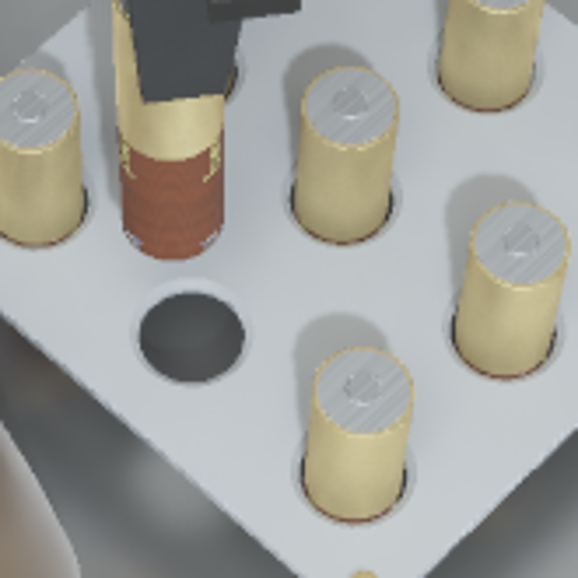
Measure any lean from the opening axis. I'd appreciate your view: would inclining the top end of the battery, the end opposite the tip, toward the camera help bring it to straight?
Yes
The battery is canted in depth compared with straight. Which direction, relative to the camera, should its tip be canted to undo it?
Away from the camera
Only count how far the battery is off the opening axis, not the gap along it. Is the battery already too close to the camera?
No
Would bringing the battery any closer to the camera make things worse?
No
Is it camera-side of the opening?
No.
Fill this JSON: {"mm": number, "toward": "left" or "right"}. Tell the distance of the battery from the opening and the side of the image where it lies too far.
{"mm": 4, "toward": "left"}
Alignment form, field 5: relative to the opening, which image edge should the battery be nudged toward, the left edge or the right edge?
Right edge
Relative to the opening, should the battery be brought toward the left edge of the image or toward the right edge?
It should be brought toward the right edge.
